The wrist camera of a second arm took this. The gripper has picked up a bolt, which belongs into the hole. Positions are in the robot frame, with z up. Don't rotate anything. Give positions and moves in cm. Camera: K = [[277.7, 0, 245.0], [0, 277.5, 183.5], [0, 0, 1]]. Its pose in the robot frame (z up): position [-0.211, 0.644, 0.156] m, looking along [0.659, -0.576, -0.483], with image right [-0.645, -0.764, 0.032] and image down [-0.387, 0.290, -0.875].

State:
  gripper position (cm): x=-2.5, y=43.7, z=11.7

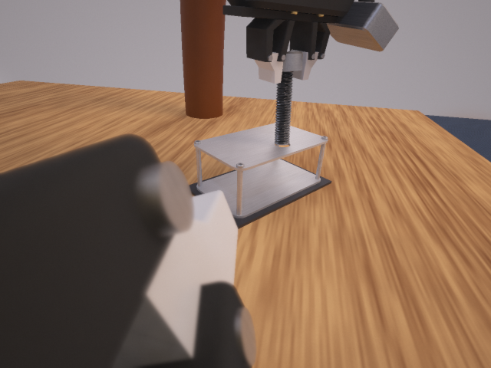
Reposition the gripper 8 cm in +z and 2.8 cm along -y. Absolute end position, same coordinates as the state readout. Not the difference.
x=-2.5, y=40.9, z=19.7
